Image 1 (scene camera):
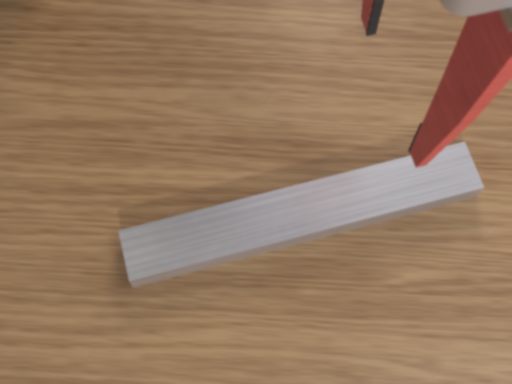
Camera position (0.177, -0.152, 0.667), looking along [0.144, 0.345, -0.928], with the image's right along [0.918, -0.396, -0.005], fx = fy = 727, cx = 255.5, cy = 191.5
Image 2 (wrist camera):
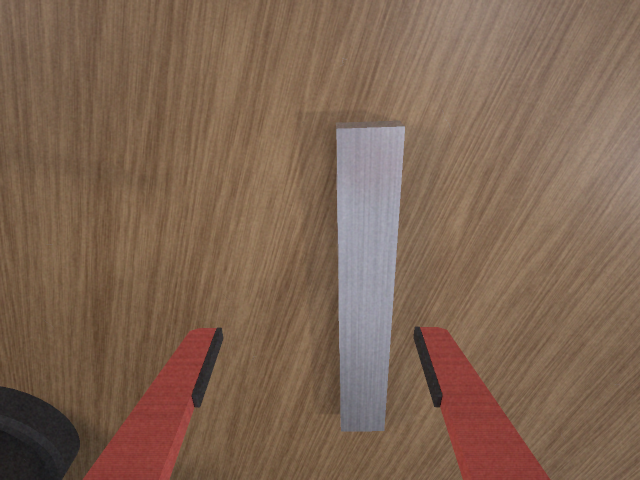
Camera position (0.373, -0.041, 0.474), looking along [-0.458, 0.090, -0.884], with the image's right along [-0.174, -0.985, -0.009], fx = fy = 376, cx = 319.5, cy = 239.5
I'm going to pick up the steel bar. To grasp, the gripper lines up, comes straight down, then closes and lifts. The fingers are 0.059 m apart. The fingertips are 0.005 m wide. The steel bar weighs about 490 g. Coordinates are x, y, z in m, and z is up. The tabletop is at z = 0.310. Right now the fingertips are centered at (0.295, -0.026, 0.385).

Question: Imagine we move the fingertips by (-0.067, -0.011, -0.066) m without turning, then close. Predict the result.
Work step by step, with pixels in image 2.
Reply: Open fingertips: (307, 341) and (415, 340)
Their height above the table: 0.009 m
Way in: clear.
The fingers overlap it by 0.004 m from their tips.
Width at the pads: 0.026 m
Once gripped, the pads press on it head-on.
Weight: about 490 g
Center of mass: (364, 306), 0.022 m horizontally from the middle of where it's gripped
The pads can hold that.
Answer: It's held firmly, and lifts cleanly.
